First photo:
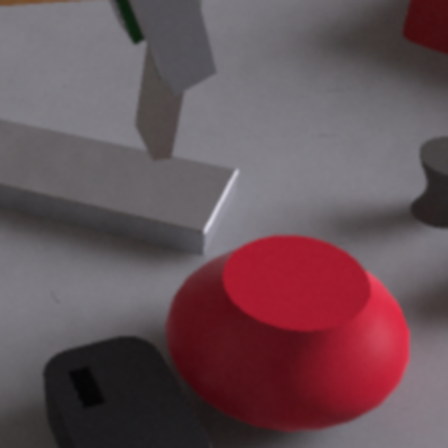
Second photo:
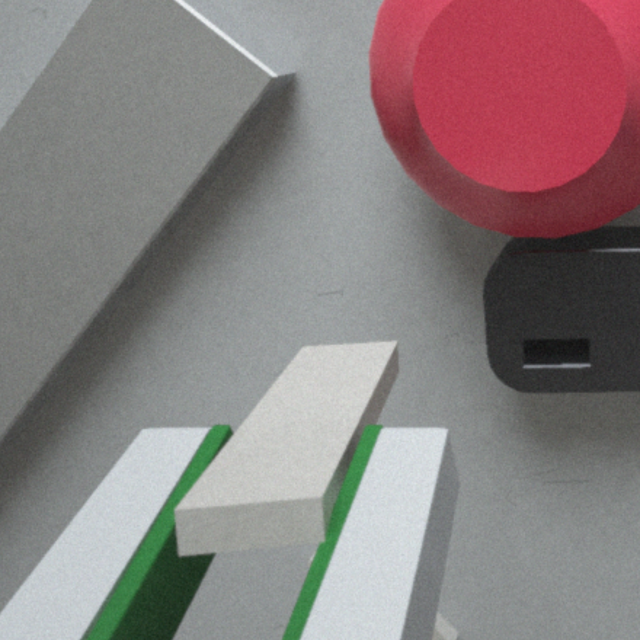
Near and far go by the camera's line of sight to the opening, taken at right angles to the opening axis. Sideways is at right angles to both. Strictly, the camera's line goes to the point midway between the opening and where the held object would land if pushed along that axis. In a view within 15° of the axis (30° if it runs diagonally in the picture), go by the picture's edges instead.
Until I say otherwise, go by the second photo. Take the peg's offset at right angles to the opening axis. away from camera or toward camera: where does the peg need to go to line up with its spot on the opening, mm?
away from camera, 11.4 mm
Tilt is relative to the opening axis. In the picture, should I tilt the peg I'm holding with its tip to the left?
No
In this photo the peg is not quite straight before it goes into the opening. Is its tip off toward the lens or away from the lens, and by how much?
Away from the lens, 7°
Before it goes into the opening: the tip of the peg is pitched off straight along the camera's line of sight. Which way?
Away from the lens
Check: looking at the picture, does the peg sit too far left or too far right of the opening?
Too far left
